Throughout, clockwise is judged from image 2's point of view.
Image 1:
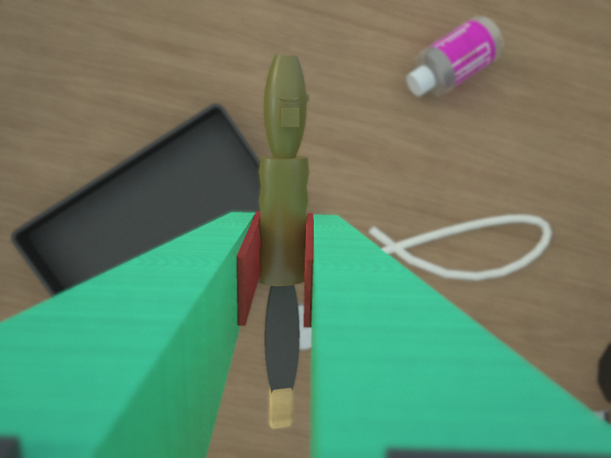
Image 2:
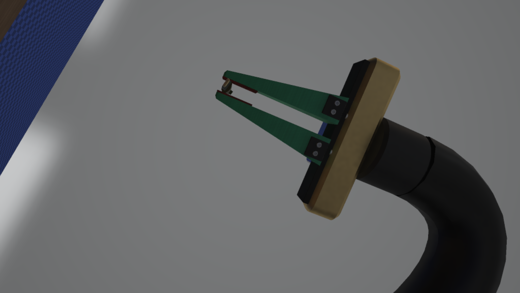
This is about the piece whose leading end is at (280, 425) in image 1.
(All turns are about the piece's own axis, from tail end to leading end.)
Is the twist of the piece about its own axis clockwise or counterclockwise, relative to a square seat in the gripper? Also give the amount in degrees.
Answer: 15° clockwise
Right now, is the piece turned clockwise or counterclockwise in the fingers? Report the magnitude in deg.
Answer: 15° clockwise
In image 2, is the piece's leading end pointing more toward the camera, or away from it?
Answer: toward
